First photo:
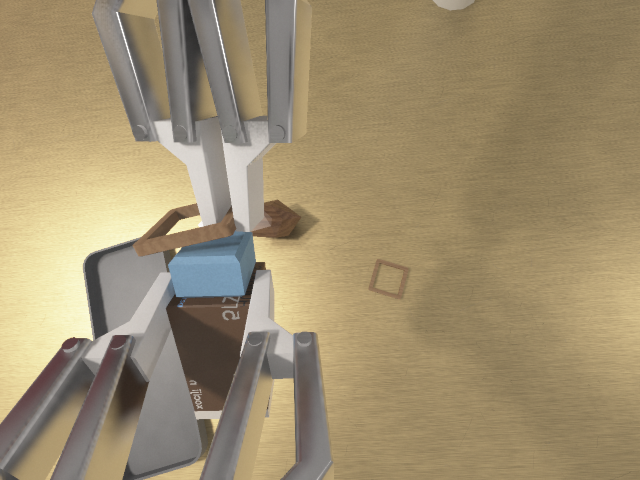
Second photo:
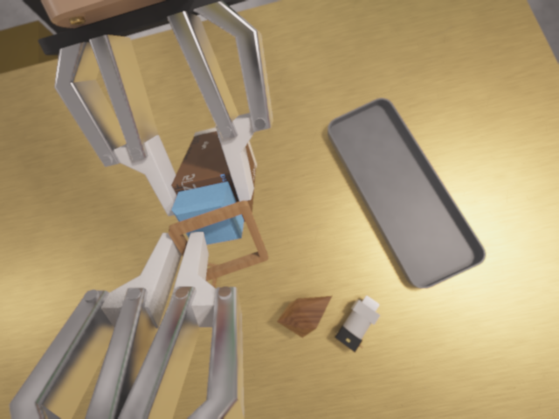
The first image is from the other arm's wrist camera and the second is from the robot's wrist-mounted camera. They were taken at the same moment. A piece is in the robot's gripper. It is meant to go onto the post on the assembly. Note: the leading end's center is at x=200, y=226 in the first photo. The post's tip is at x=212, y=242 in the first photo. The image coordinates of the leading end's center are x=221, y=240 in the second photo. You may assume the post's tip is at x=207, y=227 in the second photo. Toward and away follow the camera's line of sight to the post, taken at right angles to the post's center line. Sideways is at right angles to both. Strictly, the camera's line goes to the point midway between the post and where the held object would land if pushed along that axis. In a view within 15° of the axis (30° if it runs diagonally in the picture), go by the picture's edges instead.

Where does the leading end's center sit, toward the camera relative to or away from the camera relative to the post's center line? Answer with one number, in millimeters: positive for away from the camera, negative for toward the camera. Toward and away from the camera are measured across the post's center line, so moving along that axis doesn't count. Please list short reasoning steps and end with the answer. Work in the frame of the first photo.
The first photo: leading end at x=200, y=226, post at x=212, y=242
The second photo: leading end at x=221, y=240, post at x=207, y=227
Let g be the gap along the axis, d the offset away from the first photo's camera, and s the offset to the right in the first photo
s ≈ -3.4 mm
In the first photo it looks 7.4 mm out along the axis: 0.91 g + 0.42 d + 0.01 s = 7.4
In the second photo it looks 7.9 mm across the axis (right is positive): 0.8 d - 0.61 s = 7.9
Solving: g = 4.8 mm, d = 7.3 mm
=> 7.3
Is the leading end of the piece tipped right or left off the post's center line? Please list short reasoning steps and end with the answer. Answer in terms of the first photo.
Leading end at x=200, y=226
10 mm back along its center line: x=190, y=202
If it were straight, that would be at x=195, y=202
The difference has a component of 5.4 px left
At about 2.77 px/mm, that's 5.4 / 2.77 = 1.9 mm
Its rear end leans asin(1.9 / 10) = 11° that way, so its leading end points right
=> right
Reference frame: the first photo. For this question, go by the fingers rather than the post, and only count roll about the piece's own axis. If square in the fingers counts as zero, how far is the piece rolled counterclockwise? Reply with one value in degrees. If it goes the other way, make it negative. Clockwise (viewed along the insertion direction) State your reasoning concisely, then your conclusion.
Across its leading end, its midline runs from x=158, y=235 to x=243, y=215
Square in the fingers, that would run from x=163, y=231 to x=240, y=220
So it's rolled about 13° counterclockwise
=> 13
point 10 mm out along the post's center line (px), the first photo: x=208, y=218
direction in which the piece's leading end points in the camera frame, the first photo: [0.24, 0.87, 0.43]
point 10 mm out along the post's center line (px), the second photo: x=203, y=242
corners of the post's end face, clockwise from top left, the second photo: x=176, y=214, x=220, y=205, x=236, y=239, x=195, y=246
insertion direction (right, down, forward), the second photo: [-0.02, -0.63, 0.78]
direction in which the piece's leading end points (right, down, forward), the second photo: [-0.22, -0.57, 0.79]
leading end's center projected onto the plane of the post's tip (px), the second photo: x=223, y=233
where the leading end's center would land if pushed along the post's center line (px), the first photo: x=202, y=236
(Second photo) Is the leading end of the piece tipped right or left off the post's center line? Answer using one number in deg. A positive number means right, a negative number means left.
-10
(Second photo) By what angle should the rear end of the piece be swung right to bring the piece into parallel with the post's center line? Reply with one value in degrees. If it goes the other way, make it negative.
-10
